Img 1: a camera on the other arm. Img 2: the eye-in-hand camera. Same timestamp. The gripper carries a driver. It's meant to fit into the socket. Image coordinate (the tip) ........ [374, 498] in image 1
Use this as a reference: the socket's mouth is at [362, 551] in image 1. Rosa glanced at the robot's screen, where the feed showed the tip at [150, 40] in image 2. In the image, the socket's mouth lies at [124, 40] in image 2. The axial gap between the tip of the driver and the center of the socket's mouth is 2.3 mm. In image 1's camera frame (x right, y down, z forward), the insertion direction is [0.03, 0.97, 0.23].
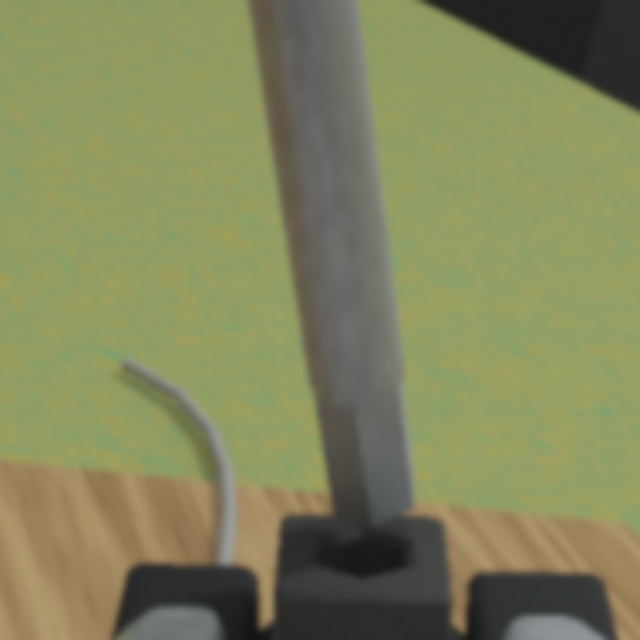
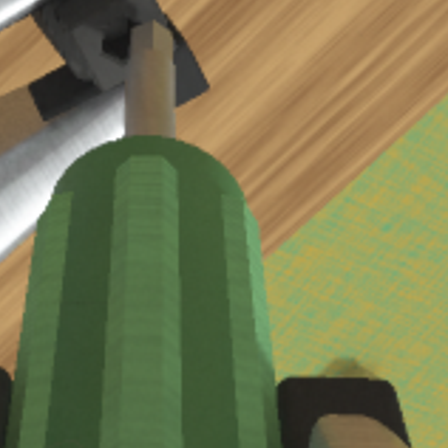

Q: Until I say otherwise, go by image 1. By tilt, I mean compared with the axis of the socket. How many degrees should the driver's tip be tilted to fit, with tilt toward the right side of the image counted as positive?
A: -6°

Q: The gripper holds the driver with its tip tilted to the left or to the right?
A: The tip is tilted to the right.

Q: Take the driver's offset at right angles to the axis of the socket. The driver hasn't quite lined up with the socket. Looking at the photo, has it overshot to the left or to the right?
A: It has overshot to the right.

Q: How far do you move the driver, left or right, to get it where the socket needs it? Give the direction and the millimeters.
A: 0.8 mm left

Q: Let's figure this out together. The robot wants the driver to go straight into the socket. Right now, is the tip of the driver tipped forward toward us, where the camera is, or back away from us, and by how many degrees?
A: Back away from us, 18 degrees.

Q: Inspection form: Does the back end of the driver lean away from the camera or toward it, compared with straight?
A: The back end leans 18° toward the camera.

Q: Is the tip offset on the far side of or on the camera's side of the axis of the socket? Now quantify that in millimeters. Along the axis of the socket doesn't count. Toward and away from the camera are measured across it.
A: far side, 2.8 mm

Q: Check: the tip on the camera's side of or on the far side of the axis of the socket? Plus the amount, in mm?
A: far side, 2.8 mm

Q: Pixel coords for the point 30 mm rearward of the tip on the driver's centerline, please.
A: [316, 94]

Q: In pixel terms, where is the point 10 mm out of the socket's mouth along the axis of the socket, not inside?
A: [361, 402]

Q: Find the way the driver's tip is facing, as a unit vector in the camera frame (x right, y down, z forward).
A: [0.17, 0.85, 0.49]

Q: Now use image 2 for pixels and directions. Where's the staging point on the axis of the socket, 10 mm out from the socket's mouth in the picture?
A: [147, 66]

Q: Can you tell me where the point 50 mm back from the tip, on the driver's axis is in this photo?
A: [147, 226]

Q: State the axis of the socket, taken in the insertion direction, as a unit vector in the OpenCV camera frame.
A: [-0.18, -0.34, 0.92]

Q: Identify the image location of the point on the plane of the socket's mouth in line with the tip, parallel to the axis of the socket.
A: [145, 34]

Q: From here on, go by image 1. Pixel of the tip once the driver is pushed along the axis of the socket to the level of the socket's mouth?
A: [374, 532]

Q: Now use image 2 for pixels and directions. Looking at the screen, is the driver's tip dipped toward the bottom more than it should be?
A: No

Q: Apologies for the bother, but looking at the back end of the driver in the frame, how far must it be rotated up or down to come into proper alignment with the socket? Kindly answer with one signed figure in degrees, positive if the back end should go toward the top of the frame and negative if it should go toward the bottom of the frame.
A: +3°

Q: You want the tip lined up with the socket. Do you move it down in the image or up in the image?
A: down

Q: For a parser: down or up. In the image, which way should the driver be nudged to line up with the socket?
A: down
